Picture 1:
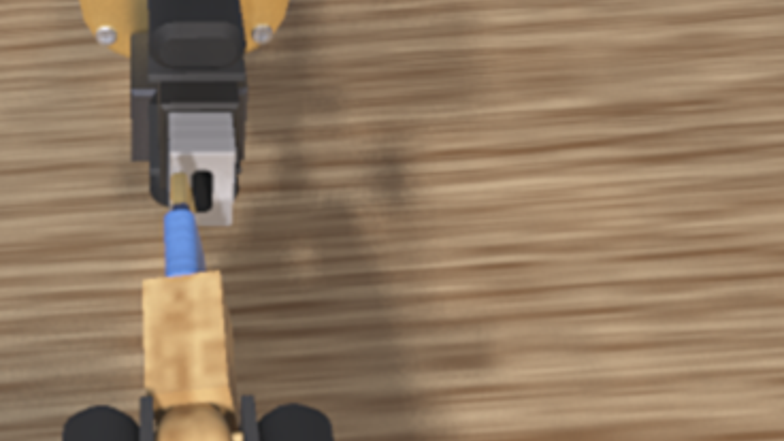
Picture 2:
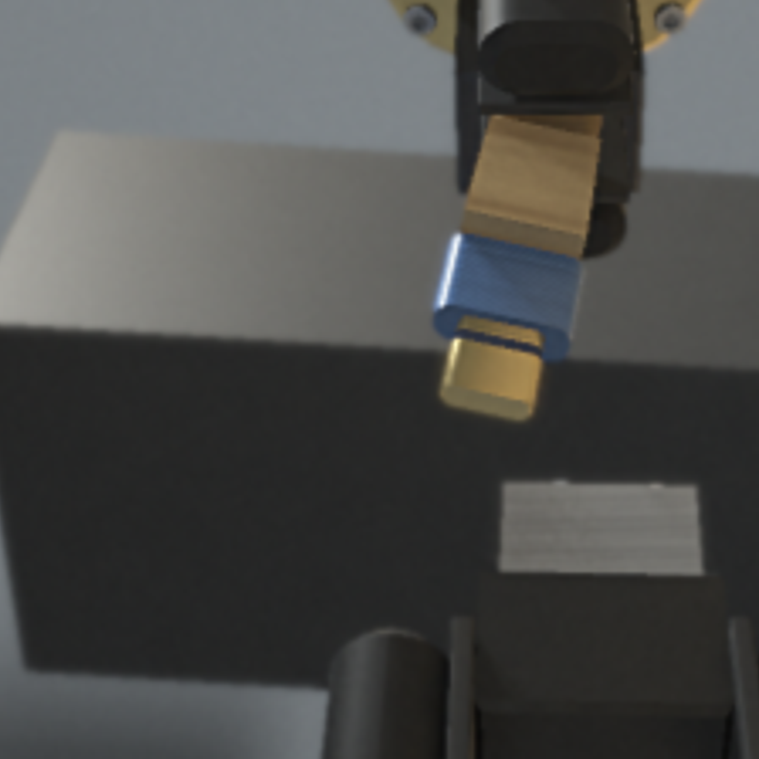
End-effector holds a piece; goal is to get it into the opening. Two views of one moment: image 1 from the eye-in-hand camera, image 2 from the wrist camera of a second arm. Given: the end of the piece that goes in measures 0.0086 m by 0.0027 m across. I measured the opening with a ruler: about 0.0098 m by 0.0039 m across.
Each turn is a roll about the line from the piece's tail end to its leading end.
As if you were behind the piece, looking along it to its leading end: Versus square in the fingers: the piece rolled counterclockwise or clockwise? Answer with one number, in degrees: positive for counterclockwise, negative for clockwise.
10

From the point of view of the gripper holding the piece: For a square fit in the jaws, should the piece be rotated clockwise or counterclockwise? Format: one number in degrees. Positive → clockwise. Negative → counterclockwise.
10

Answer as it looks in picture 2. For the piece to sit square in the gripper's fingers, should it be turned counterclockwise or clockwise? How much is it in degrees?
10° counterclockwise

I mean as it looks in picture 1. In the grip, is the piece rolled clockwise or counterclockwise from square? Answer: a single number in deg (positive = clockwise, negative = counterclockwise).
-10

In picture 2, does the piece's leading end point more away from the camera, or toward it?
Toward
